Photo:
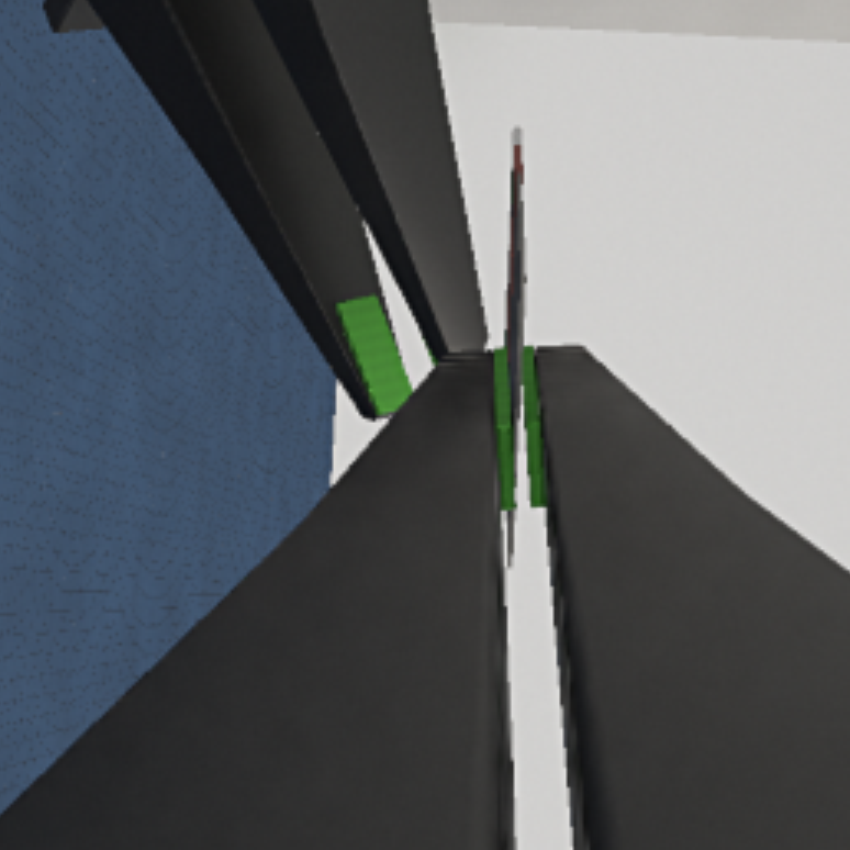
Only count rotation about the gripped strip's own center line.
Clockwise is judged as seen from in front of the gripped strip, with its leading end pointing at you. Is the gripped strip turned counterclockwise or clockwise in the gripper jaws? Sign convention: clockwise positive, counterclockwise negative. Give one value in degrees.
-5
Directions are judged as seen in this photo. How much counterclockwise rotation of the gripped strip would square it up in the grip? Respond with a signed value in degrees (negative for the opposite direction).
+5
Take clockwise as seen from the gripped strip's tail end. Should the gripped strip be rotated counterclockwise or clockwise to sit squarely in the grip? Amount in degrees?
Counterclockwise, 5 degrees
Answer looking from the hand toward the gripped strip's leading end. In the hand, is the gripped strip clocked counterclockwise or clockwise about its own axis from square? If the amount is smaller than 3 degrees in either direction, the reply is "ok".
Clockwise
